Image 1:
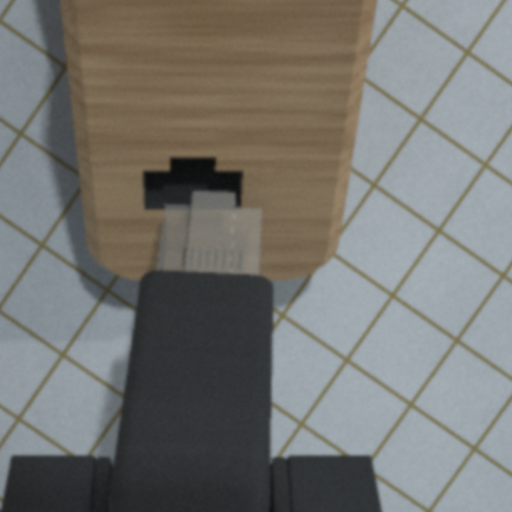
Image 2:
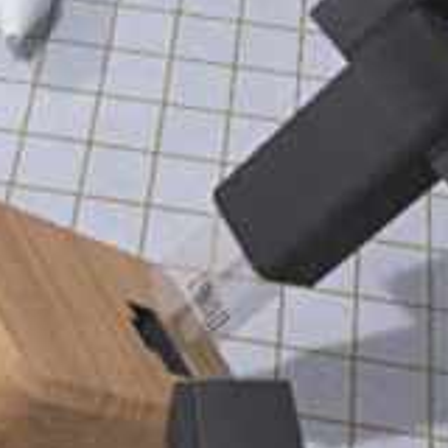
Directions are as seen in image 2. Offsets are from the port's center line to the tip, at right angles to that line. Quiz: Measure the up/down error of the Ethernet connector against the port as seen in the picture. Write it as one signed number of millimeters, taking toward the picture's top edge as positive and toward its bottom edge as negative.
+1 mm
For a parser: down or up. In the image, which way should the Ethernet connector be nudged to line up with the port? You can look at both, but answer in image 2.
down
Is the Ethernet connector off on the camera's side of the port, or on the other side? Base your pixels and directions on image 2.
the other side
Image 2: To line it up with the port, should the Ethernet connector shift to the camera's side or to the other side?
the camera's side
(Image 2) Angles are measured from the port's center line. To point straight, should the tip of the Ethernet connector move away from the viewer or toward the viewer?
toward
